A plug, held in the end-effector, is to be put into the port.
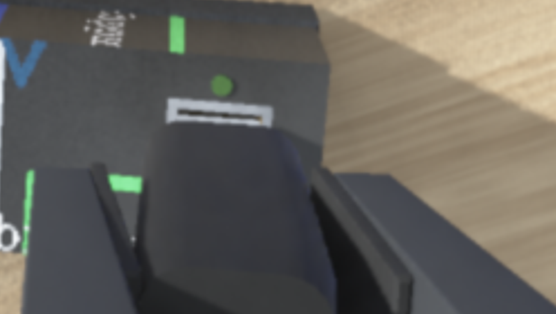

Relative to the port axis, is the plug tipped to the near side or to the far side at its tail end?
near side
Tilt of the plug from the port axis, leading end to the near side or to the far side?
far side
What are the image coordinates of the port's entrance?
(216, 148)
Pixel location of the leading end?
(216, 153)
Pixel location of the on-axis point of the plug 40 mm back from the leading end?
(228, 301)
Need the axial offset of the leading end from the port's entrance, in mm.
1.3 mm
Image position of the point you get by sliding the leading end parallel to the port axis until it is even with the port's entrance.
(215, 149)
